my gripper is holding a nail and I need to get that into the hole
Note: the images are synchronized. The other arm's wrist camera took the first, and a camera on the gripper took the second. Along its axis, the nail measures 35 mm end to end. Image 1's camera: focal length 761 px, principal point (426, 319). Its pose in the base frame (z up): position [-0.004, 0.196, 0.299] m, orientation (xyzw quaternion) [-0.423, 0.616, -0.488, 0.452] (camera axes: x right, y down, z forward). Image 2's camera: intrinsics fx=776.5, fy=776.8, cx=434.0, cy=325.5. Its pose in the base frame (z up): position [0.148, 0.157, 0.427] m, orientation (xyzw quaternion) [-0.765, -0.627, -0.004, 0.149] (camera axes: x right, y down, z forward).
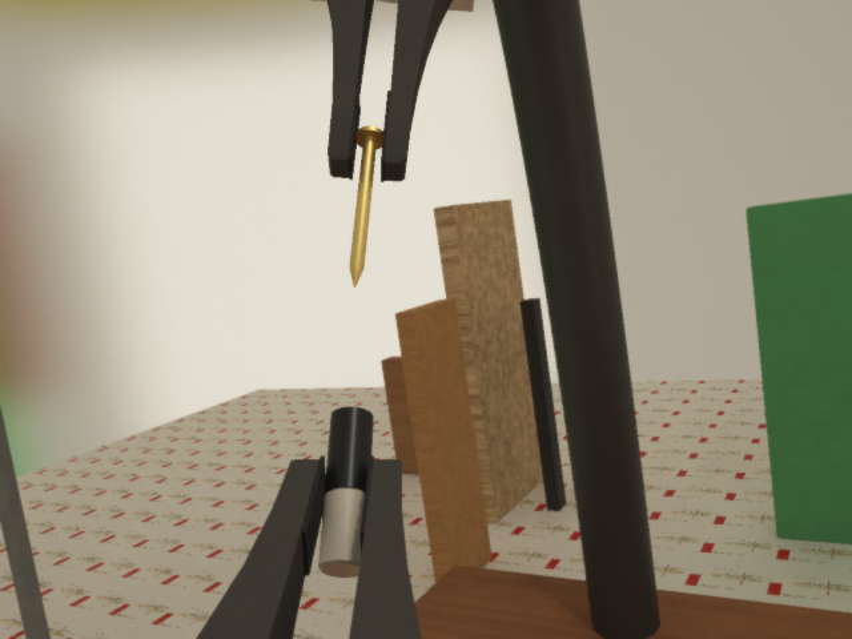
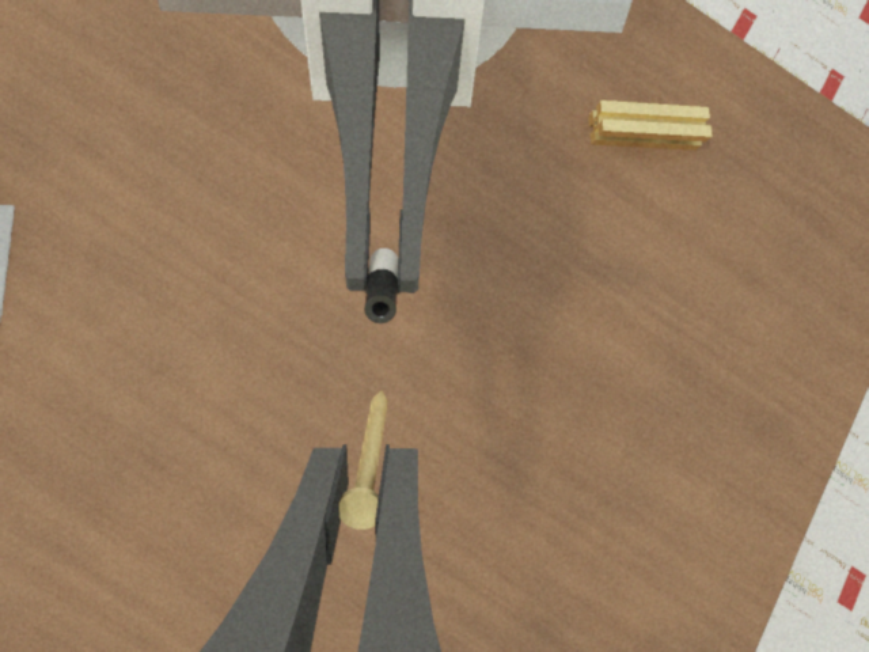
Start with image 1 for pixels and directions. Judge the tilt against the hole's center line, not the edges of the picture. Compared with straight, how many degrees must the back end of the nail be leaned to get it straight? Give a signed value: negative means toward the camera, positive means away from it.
+8°
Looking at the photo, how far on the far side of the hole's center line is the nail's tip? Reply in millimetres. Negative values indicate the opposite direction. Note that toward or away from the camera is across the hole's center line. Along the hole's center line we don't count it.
1.8
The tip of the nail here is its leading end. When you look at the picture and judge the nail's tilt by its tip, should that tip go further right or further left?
The tip should go further right.
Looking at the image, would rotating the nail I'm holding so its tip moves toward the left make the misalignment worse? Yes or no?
Yes
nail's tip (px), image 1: (354, 286)
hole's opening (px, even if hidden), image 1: (352, 417)
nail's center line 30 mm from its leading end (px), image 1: (368, 157)
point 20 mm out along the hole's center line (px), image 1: (358, 314)
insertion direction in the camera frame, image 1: [0.00, 0.81, -0.59]
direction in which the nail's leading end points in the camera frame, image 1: [-0.05, 0.88, -0.48]
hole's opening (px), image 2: (380, 309)
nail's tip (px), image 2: (381, 391)
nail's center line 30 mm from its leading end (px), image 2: (364, 487)
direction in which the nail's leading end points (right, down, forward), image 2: [0.02, -0.38, 0.93]
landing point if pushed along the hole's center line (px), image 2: (386, 316)
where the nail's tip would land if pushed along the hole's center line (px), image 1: (345, 422)
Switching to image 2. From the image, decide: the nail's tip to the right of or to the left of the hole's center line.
right
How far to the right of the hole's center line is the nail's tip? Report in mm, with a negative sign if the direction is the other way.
1.3
